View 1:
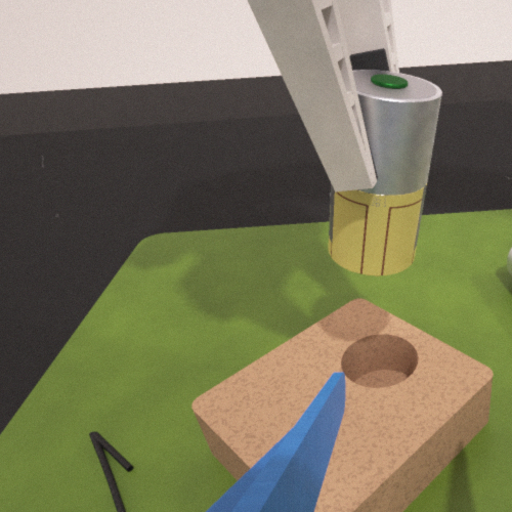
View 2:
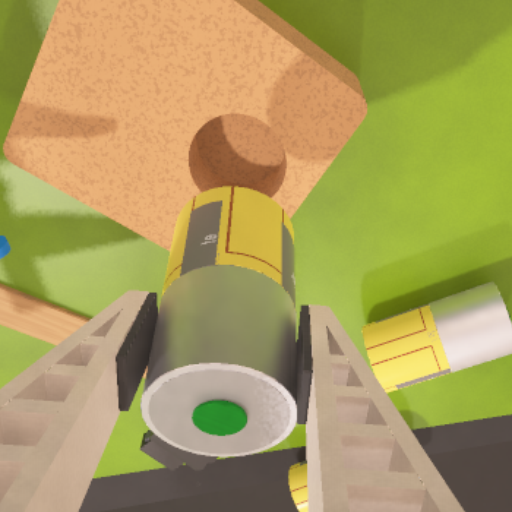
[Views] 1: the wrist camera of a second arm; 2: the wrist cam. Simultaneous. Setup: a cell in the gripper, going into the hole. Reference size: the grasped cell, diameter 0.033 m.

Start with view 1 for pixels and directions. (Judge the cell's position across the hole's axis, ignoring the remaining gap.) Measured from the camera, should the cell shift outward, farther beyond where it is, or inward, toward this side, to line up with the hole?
Inward

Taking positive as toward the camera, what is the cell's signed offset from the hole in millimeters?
-2.6 mm

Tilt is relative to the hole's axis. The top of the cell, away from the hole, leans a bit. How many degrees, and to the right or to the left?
9° to the right

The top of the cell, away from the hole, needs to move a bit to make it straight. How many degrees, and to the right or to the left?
9° to the left

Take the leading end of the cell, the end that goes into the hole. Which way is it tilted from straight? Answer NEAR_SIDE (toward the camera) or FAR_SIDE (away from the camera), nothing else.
FAR_SIDE

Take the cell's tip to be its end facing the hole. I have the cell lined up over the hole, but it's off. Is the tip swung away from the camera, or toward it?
Away from the camera.

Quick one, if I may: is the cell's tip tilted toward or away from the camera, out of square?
Away

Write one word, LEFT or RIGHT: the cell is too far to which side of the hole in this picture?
RIGHT

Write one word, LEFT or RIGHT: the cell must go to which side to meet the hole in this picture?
LEFT

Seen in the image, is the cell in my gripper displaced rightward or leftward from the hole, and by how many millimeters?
Rightward, 0.9 mm
